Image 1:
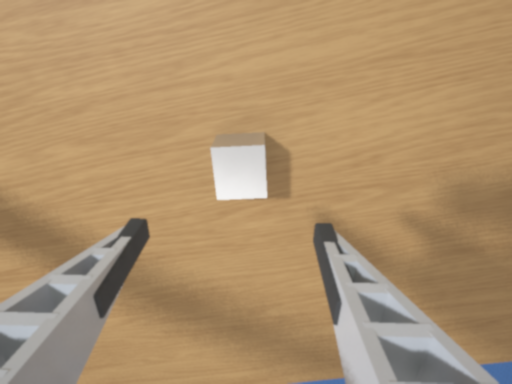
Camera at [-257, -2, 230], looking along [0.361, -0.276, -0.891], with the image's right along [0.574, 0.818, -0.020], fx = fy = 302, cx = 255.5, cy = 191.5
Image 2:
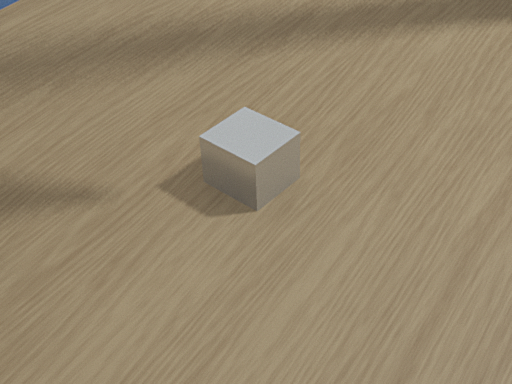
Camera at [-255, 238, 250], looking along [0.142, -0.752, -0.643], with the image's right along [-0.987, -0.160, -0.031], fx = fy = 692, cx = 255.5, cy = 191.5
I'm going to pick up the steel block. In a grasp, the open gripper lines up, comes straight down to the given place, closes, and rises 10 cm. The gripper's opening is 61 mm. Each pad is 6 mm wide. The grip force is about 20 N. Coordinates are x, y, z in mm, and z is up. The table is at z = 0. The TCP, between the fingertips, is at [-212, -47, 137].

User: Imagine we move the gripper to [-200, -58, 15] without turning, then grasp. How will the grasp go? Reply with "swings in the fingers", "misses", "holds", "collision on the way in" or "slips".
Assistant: holds

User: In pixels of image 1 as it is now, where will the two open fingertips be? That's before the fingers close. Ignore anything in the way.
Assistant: [203, 155] and [284, 157]
